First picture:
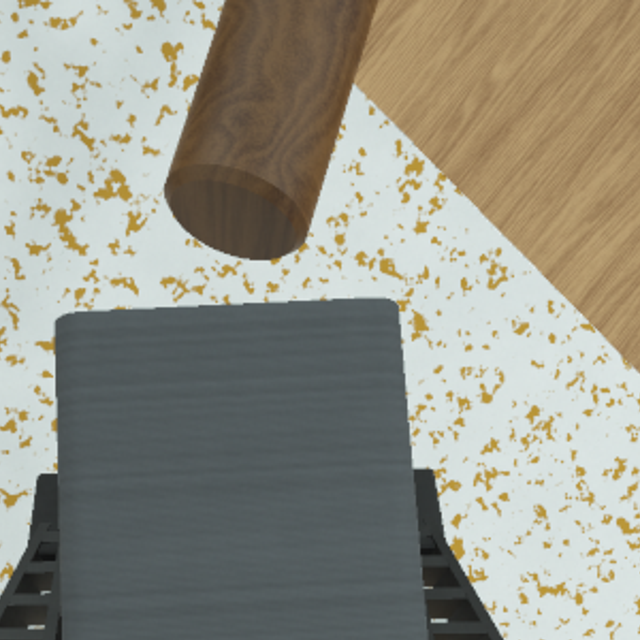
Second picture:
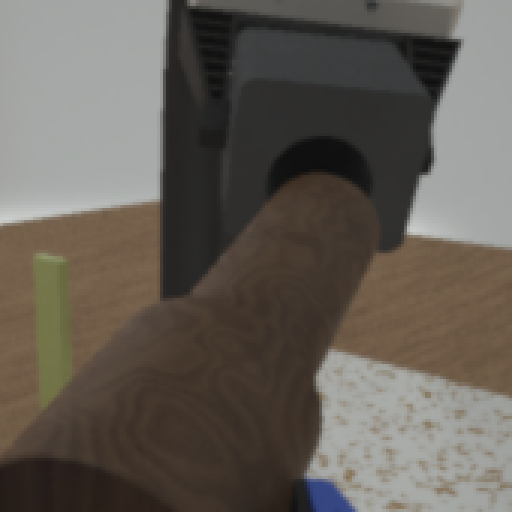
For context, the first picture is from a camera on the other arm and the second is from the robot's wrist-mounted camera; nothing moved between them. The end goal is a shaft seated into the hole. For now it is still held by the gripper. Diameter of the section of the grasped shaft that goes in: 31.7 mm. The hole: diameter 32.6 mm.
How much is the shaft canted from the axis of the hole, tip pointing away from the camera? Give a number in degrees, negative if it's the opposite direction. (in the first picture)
0
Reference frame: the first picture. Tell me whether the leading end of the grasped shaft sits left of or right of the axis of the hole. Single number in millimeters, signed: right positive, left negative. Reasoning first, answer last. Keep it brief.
Tip at (232, 223), hole at (231, 368)
Gap along the axis ≈ 31.1 mm
Pushed straight in, it lands at (241, 366)
Its miss has a component of 10.0 px right
Scale that way ≈ 4.84 px/mm
Offset = 10.0 / 4.84 = 2.1 mm
Answer: +2.1
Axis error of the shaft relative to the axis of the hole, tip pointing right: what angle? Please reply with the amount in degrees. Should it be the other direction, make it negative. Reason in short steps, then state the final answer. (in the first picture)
Tip at (232, 223)
50 mm back along its center line: (298, 16)
If it were straight, that would be at (220, 9)
The difference has a component of 77.2 px right
At about 4.57 px/mm, that's 77.2 / 4.57 = 16.9 mm
Its rear end leans asin(16.9 / 50) = 20° that way, so its tip points left
Answer: -20
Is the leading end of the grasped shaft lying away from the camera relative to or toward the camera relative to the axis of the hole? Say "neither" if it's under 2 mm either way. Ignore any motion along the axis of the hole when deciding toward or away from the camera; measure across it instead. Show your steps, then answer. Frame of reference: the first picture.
The first picture: tip at (232, 223), hole at (231, 368)
The second picture: tip at (323, 226), hole at (318, 186)
Let g be the gap along the axis, d the offset away from the first picture's camera, and s the offset to the right in the first picture
s ≈ 2.1 mm
In the first picture it looks 29.8 mm out along the axis: 0.95 g - 0.32 d = 29.8
In the second picture it looks 10.8 mm out along the axis: 0.4 g + 0.83 d - 0.38 s = 10.8
Solving: g = 31.0 mm, d = -1.0 mm
Answer: neither
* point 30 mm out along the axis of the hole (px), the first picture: (223, 232)
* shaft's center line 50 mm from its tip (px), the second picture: (271, 307)
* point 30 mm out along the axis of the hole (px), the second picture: (329, 229)
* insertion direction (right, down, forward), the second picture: [0.04, -0.51, 0.86]
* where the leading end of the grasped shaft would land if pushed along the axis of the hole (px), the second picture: (313, 182)
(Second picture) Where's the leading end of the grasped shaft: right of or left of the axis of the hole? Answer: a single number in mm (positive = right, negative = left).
-1.4
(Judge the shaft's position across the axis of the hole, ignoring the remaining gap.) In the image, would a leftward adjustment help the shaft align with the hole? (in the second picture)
No
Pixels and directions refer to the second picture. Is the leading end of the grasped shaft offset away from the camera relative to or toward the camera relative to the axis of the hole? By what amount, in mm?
toward, 1.8 mm
